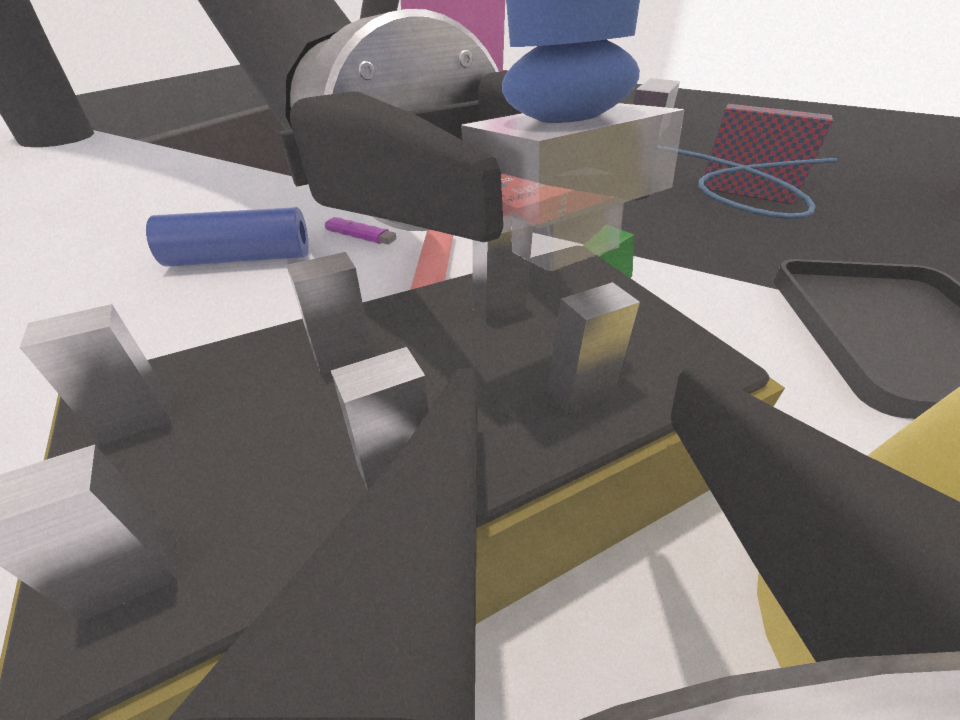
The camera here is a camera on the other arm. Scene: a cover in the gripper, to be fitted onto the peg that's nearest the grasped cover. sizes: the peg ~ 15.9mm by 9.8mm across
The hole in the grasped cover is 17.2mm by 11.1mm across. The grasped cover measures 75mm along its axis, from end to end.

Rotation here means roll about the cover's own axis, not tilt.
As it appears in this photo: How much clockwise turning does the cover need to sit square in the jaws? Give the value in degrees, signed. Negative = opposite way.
3.3
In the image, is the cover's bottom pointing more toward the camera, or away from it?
away
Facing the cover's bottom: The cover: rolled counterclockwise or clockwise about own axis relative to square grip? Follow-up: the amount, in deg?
clockwise, 3.3°
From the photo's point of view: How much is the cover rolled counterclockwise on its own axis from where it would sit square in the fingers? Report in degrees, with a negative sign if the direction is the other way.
3.3
